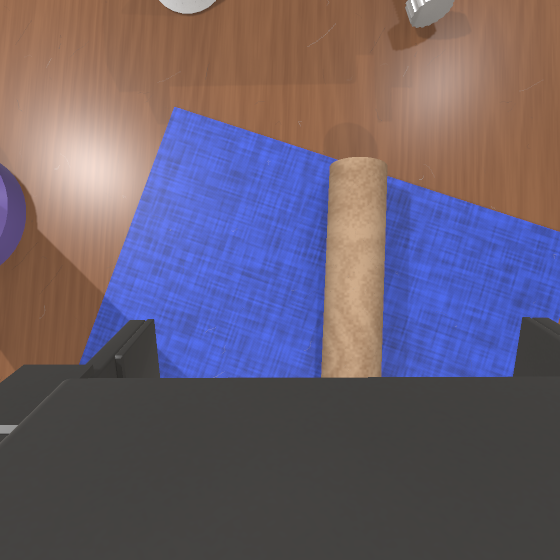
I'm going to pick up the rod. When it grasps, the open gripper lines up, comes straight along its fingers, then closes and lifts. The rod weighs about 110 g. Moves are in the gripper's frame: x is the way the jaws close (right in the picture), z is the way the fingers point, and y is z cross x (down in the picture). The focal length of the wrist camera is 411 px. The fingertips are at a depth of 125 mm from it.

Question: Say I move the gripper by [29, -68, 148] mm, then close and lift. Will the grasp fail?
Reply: Yes
